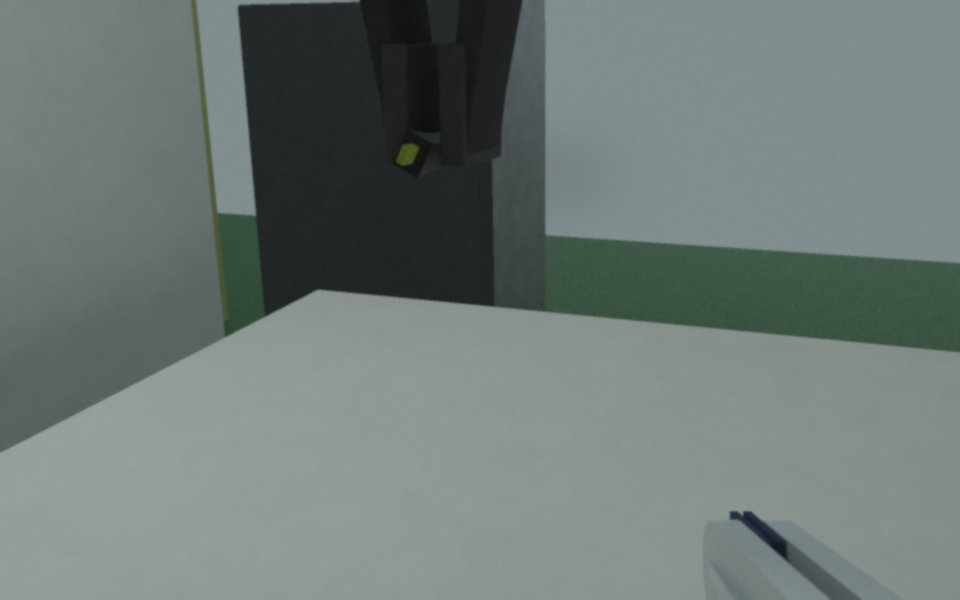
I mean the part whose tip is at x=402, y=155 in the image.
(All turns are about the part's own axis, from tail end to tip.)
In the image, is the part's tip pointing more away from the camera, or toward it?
toward

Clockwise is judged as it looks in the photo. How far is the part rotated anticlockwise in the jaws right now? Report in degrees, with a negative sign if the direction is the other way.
-25.4
